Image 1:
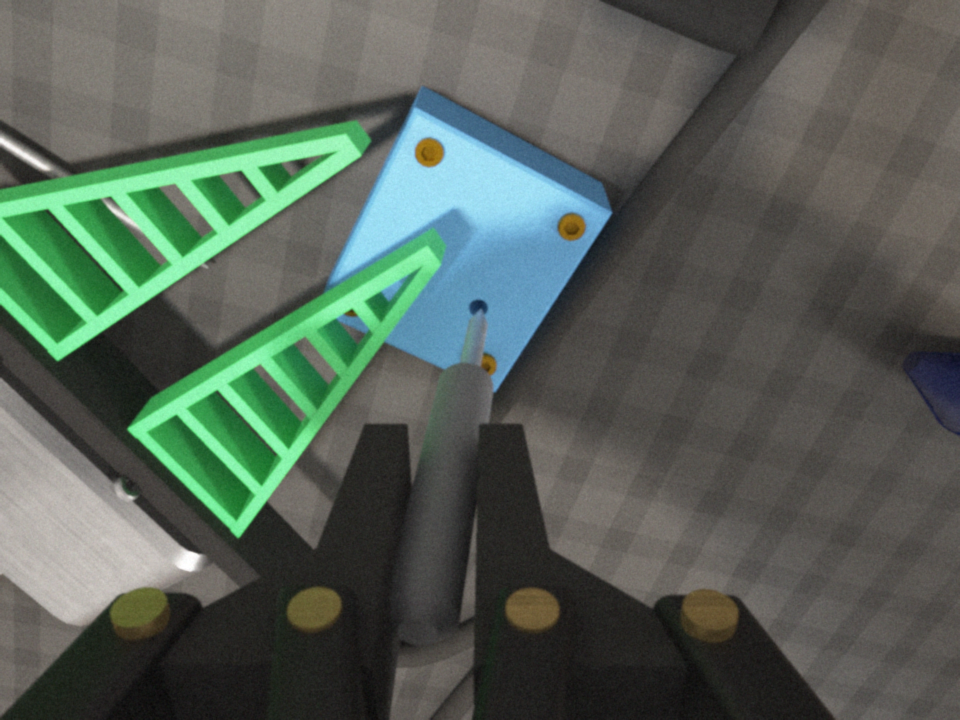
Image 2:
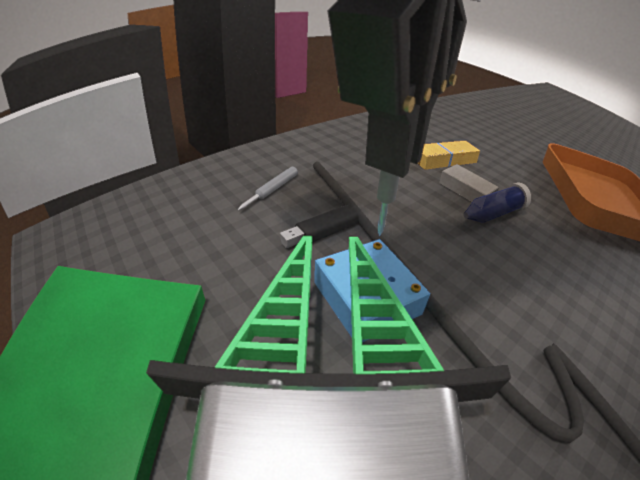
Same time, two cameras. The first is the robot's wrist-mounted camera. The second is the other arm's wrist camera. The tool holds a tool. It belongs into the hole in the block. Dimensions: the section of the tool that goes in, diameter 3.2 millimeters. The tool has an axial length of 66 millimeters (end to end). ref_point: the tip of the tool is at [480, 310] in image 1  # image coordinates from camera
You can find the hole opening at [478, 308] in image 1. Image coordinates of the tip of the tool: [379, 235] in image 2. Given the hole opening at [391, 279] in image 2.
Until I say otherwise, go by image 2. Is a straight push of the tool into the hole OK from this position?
No. Tilt the tool's back end 5° away from the camera, pivoting on its tip. Move the tool 10.2 mm right and 4.1 mm toward the camera. Then push it straight in.
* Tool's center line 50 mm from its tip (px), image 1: [439, 520]
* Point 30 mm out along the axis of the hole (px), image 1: [475, 392]
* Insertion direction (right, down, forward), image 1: [0.01, -0.51, 0.86]
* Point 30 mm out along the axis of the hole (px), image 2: [403, 231]
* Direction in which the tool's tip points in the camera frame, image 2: [-0.01, 0.71, 0.71]
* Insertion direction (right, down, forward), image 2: [-0.04, 0.76, 0.65]
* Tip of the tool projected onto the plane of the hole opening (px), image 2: [373, 269]
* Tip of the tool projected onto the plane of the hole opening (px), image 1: [482, 256]
